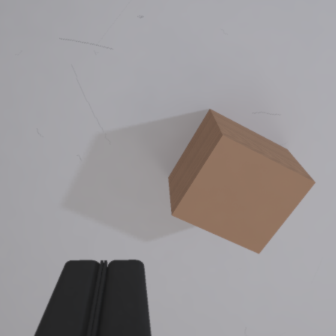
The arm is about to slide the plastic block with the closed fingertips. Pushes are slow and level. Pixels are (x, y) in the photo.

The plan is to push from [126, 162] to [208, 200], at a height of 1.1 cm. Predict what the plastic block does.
It slides, and turns counterclockwise by about 50° (seen from above).
